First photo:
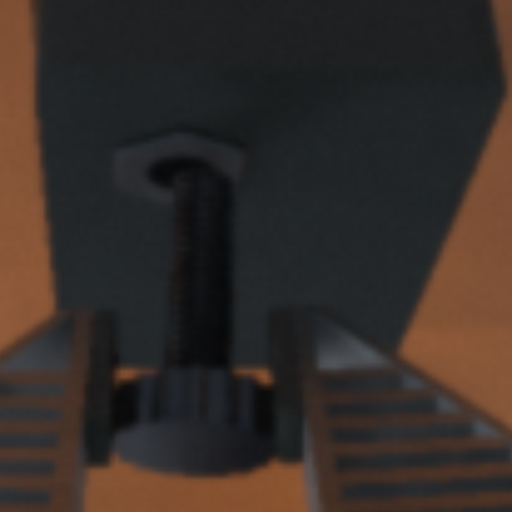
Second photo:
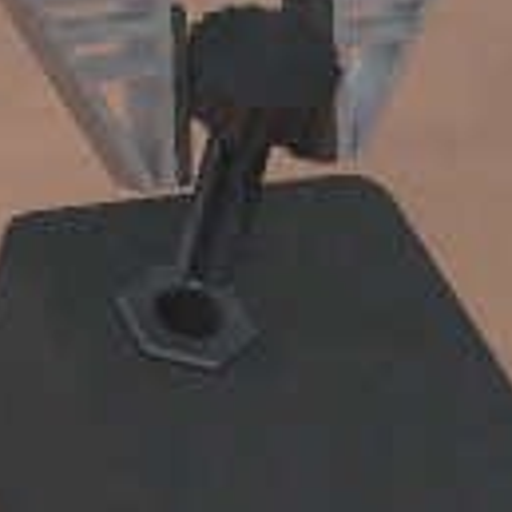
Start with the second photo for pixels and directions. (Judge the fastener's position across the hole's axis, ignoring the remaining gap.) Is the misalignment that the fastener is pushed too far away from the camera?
Yes
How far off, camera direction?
3.5 mm too far from the camera.
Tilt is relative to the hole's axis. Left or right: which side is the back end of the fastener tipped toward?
Left
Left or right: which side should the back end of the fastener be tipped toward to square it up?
Right
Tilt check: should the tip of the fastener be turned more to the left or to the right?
left
